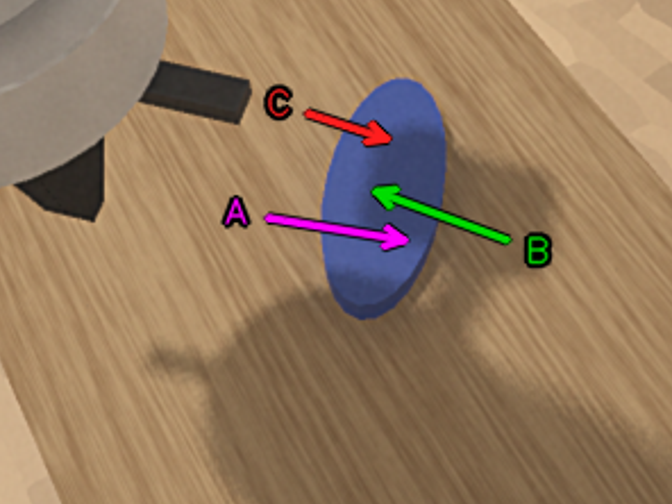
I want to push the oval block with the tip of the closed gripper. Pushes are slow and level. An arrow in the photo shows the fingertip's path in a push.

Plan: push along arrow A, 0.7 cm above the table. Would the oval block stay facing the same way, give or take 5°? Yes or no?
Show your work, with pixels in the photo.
The push goes from [268, 218] to [403, 240].
In the photo, it goes mostly right.
The center of mass is at [384, 192].
The push's line passes below the center of mass.
Pushing right, below the center of mass, turns it counterclockwise.
Answer: No
